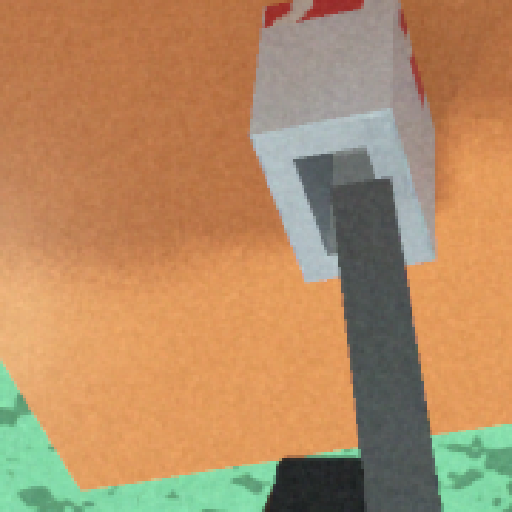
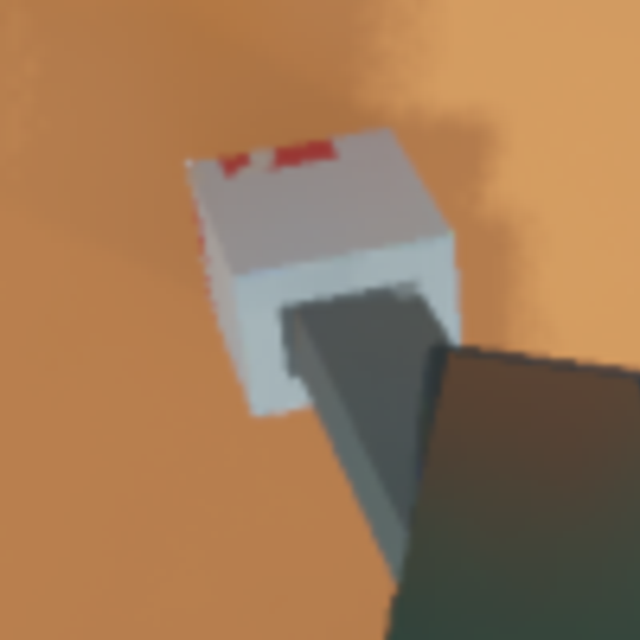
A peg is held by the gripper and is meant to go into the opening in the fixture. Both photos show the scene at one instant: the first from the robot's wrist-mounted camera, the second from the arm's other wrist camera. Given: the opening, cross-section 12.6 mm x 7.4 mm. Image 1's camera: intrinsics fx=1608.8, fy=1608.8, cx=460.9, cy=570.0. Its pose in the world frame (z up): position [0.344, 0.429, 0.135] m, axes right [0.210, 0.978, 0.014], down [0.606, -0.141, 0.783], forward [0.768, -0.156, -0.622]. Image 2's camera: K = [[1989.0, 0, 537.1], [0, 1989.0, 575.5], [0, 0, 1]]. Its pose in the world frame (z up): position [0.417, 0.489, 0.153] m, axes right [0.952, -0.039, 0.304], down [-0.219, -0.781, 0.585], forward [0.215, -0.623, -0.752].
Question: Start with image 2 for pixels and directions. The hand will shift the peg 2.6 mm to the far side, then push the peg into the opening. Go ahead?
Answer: No. Tilt the peg's rear end 6 degrees to the far side, pivoting on its leading end. Roll it 6 degrees counterclockwise, as seen from its rear end. Then make that move, and slide it straight in.

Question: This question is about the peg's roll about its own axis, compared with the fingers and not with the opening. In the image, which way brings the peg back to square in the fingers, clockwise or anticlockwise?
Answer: clockwise

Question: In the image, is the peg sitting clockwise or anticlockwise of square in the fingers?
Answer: anticlockwise
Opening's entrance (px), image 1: [346, 202]
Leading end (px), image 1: [368, 227]
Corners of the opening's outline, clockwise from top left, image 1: [292, 159], [365, 145], [396, 243], [327, 255]
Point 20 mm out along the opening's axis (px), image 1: [339, 339]
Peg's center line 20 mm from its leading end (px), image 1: [386, 363]
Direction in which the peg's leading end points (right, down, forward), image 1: [-0.12, -0.76, 0.64]
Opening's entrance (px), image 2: [353, 329]
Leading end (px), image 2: [360, 332]
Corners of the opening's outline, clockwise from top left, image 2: [277, 306], [419, 278], [425, 351], [287, 379]
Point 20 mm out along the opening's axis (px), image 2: [411, 452]
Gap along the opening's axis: 5.0 mm
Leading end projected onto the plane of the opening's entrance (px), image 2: [346, 304]
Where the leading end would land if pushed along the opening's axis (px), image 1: [370, 195]
